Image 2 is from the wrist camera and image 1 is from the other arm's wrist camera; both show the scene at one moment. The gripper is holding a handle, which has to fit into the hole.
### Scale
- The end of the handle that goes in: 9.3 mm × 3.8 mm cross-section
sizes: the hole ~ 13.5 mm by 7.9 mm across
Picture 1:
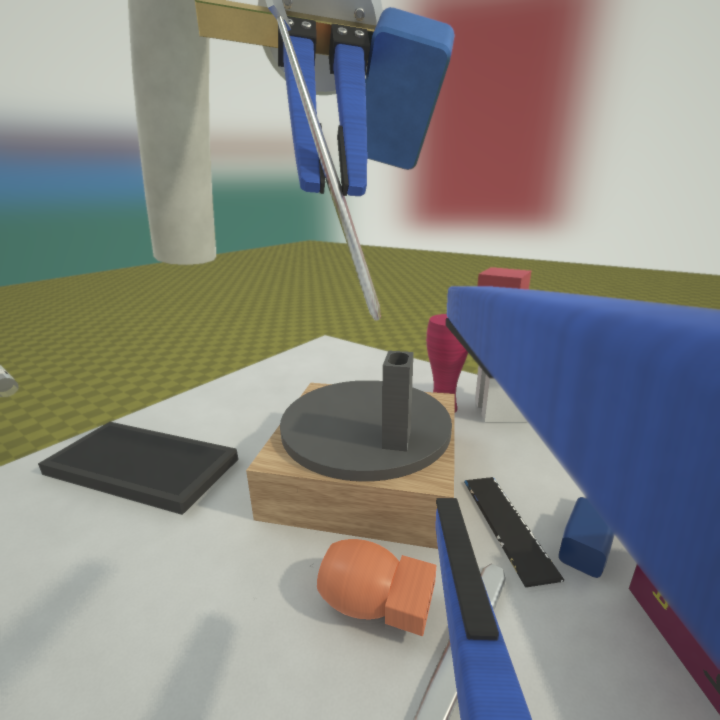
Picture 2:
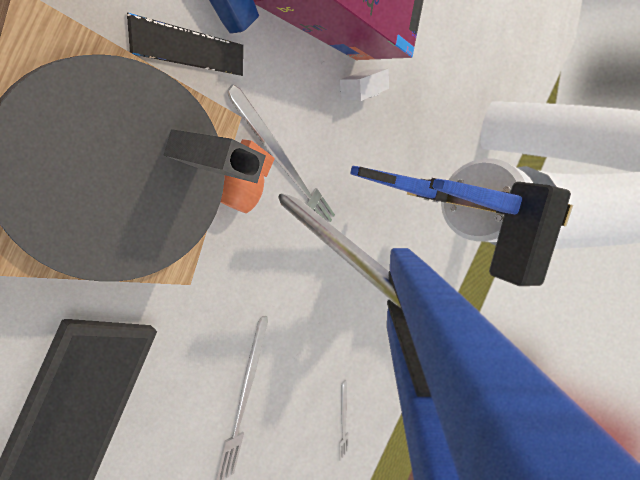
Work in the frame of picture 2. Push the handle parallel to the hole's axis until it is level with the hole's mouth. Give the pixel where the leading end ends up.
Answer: [249, 187]
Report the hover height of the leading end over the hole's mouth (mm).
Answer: 19
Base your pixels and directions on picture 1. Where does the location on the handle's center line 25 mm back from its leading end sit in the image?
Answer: [357, 256]
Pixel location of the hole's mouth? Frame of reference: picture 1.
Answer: [398, 358]
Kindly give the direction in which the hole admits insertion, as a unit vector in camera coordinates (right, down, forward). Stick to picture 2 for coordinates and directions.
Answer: [-0.77, -0.27, 0.58]
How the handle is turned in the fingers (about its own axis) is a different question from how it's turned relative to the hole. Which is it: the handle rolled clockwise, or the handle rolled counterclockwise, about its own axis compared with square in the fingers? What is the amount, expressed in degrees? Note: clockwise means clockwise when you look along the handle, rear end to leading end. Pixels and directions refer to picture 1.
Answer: 18 deg clockwise
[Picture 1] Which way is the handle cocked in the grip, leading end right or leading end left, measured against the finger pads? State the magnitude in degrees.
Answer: 22 deg right
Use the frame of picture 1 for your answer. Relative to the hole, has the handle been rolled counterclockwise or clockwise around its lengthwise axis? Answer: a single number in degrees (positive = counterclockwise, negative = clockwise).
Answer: 5
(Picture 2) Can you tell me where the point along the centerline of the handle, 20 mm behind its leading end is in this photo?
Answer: [321, 228]
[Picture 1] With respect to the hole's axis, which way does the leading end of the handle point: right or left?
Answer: right
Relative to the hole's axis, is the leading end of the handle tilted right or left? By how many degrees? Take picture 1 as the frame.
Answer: 18 deg right
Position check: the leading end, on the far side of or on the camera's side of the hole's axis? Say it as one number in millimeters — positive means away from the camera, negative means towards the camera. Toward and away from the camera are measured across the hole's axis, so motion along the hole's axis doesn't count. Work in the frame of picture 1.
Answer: -4
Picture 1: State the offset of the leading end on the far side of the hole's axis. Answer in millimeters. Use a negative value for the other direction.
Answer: -4
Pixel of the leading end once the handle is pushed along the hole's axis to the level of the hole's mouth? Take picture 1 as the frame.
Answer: [377, 361]
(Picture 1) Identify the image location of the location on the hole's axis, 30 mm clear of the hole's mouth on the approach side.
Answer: [400, 287]
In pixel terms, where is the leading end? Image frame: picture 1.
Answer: [377, 318]
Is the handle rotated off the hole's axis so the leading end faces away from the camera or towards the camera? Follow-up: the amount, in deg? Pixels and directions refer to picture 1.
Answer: 3 deg towards
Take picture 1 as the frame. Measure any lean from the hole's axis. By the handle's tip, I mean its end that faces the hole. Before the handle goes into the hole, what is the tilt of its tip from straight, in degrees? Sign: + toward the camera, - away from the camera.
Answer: +3°
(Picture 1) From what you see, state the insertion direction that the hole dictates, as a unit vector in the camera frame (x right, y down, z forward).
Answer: [0.02, 0.92, 0.39]
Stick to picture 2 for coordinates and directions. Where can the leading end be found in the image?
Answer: [284, 197]
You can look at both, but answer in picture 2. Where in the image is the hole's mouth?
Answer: [245, 162]
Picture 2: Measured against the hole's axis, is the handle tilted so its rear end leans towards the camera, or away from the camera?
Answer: towards
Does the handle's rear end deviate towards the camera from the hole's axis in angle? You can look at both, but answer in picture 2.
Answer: yes
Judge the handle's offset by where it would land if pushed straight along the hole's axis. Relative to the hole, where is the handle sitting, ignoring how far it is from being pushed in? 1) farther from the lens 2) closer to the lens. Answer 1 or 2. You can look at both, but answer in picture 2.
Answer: 1
